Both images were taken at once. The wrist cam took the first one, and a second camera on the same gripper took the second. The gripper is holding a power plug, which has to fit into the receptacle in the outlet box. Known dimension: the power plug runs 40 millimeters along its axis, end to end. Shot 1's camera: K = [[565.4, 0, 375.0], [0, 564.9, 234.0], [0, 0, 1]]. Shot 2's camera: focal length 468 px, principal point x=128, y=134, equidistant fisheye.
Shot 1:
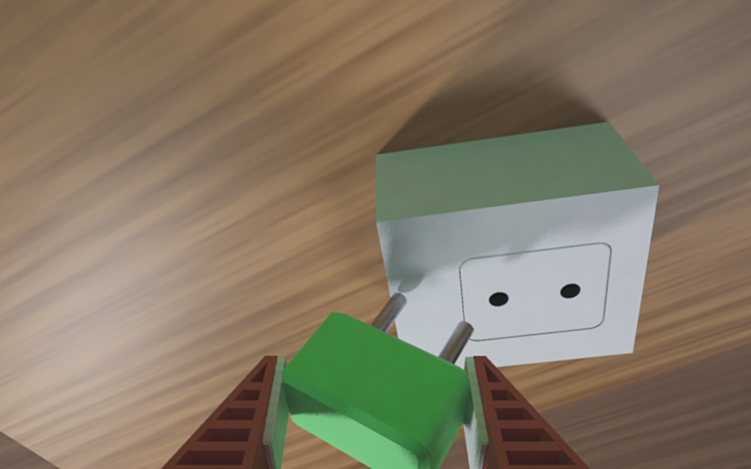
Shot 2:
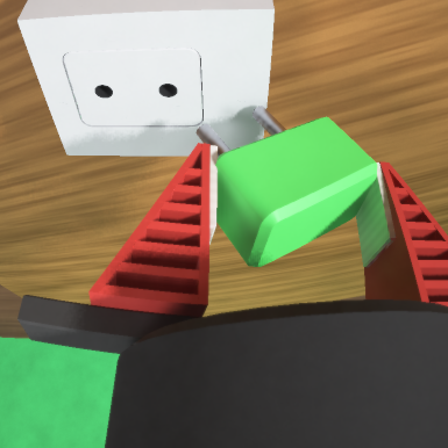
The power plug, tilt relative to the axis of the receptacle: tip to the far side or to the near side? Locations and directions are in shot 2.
far side
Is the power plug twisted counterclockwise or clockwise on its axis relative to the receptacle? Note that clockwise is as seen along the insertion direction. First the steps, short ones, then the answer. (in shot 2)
Across its tip, its midline runs from x=195, y=131 to x=263, y=109
Matched to the receptacle, that would run from x=195, y=135 to x=263, y=104
So it's rolled about 9° clockwise
Final answer: clockwise
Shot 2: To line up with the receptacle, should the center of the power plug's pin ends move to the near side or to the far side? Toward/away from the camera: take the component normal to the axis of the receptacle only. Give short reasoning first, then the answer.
Shot 2: tip at x=230, y=119, receptacle at x=135, y=91
Shot 1: tip at x=433, y=311, receptacle at x=534, y=295
Let g be the gap along the axis, d the offset away from shot 2's camera, and s the offset to the right in shot 2
s ≈ 27.7 mm
In shot 2 it looks 3.4 mm out along the axis: 0.7 g + 0.71 d - 0.1 s = 3.4
In shot 1 it looks -3.2 mm out along the axis: 0.7 g - 0.67 d - 0.24 s = -3.2
Solving: g = 6.8 mm, d = 2.0 mm
Final answer: near side
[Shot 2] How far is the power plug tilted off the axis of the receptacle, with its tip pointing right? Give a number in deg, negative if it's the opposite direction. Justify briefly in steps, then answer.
Tip at x=230, y=119
30 mm back along its center line: x=296, y=192
If it were straight, that would be at x=232, y=210
The difference has a component of 62.6 px right
At about 3.99 px/mm, that's 62.6 / 3.99 = 15.7 mm
Its rear end leans asin(15.7 / 30) = 32° that way, so its tip points left
Final answer: -32
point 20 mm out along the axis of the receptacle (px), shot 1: x=553, y=351
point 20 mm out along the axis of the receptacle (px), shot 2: x=126, y=143
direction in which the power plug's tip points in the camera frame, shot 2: [-0.41, -0.61, 0.68]
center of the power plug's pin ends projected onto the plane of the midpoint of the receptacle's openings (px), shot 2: x=230, y=102
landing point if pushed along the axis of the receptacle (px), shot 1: x=431, y=293
